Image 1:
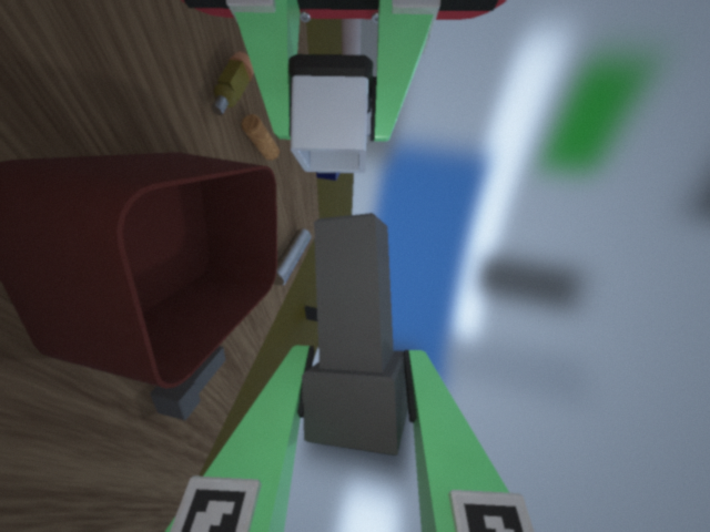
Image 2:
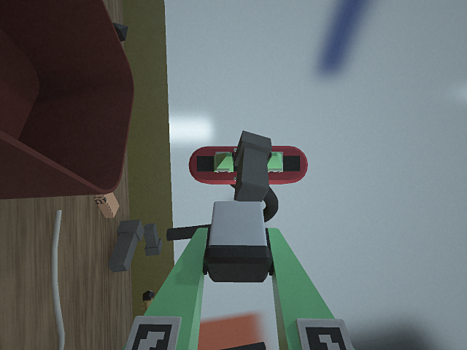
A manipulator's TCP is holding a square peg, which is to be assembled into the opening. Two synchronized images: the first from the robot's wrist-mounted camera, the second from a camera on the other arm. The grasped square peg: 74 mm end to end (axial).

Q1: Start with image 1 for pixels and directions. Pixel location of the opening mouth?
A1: (331, 162)

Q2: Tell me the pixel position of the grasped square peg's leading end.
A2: (353, 221)

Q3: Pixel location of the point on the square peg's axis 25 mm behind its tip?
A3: (356, 288)

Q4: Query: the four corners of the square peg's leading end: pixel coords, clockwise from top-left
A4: (318, 218), (372, 212), (384, 223), (338, 227)

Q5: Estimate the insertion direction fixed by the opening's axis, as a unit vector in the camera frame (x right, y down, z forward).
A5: [0.03, -1.00, -0.04]

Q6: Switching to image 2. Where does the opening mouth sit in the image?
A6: (237, 215)

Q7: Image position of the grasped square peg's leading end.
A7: (250, 195)

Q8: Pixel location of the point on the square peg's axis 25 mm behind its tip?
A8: (251, 174)

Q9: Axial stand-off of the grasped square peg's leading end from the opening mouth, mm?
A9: 25 mm

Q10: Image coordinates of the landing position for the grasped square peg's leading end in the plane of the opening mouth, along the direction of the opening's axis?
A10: (252, 225)

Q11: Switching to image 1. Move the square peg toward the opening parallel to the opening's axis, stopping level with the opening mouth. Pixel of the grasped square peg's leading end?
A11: (355, 151)

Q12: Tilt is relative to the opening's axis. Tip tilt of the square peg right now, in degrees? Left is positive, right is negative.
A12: +4°

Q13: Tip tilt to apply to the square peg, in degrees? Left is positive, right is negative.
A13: -4°

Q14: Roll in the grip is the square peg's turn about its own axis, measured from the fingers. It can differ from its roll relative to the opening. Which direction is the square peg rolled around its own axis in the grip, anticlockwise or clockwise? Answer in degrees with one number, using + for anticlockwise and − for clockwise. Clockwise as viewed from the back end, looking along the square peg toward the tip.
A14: +16

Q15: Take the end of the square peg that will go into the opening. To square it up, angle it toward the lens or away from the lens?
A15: Toward the lens

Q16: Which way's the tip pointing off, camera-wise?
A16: Away from the camera.

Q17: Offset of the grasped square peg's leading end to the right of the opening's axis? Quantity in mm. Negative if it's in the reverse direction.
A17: +9

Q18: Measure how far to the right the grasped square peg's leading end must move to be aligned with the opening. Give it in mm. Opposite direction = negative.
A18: -9

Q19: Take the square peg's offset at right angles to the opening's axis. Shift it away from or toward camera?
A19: Away

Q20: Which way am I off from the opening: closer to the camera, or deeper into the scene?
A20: Closer to the camera.

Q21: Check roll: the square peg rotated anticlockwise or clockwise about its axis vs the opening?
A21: Anticlockwise

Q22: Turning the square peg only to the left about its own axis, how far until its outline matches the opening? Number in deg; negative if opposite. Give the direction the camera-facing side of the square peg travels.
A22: -16
